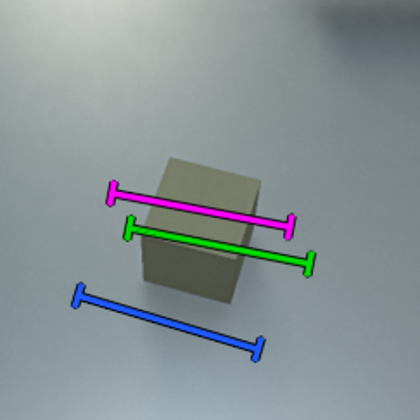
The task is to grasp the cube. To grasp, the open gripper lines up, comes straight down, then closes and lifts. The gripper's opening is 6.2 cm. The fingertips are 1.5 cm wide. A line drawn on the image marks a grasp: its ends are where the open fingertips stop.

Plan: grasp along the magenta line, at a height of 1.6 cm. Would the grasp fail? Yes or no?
No
